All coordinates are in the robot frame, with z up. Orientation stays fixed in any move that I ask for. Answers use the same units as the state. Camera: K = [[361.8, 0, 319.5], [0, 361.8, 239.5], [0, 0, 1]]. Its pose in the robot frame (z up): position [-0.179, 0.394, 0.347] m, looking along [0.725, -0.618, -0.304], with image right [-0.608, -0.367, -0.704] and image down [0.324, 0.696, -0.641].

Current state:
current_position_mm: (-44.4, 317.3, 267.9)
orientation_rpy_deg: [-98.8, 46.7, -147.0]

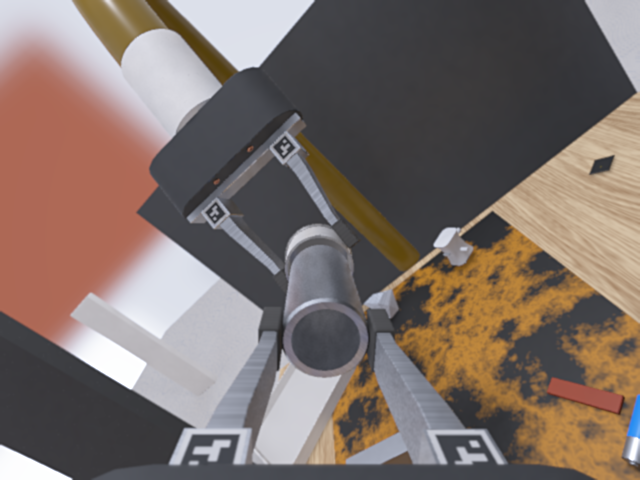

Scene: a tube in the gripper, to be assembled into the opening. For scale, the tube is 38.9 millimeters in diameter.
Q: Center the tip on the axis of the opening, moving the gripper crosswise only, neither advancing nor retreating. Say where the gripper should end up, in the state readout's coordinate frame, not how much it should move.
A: (-44.1, 317.5, 267.9)
